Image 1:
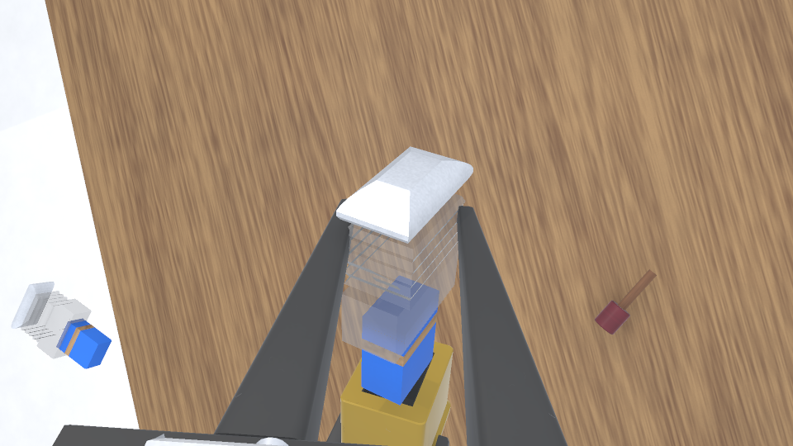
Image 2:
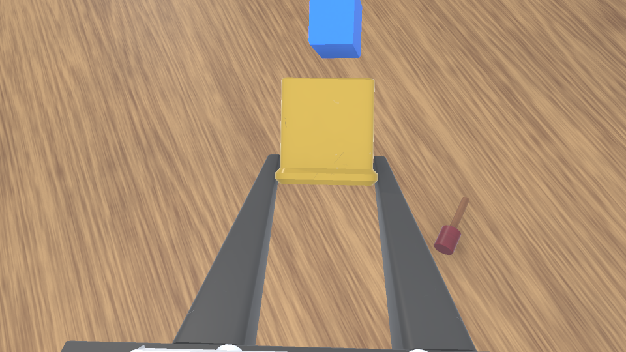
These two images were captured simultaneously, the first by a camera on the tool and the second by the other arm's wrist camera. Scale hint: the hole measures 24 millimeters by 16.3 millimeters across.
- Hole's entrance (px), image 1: [399, 371]
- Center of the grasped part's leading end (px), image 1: [397, 374]
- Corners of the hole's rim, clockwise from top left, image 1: [388, 340], [433, 353], [411, 405], [363, 390]
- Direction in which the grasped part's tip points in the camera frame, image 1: [-0.04, 0.82, 0.57]
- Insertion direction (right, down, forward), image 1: [-0.04, 0.83, 0.55]
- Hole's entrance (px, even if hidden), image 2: [327, 87]
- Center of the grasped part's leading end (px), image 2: [336, 51]
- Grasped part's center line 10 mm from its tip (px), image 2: [336, 19]
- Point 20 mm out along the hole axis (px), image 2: [328, 27]
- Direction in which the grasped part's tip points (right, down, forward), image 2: [-0.03, 1.00, 0.04]
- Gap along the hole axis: 9.6 mm
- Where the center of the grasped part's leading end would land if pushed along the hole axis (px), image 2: [335, 82]
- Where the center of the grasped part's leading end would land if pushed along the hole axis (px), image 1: [396, 395]
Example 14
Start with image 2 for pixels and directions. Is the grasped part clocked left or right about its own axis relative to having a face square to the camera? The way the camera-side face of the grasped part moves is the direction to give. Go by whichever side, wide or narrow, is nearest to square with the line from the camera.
Left
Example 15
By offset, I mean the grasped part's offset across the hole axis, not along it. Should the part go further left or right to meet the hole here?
left
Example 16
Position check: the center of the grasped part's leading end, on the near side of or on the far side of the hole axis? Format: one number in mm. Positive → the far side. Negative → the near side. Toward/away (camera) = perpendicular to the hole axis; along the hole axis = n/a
-10.0
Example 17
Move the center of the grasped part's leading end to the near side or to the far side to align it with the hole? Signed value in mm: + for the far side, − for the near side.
10.0
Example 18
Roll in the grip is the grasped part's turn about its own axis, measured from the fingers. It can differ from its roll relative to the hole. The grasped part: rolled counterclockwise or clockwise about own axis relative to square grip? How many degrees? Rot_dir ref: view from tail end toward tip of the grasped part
26.2° clockwise
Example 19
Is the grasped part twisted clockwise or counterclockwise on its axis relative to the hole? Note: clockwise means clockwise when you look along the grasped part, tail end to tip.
Clockwise
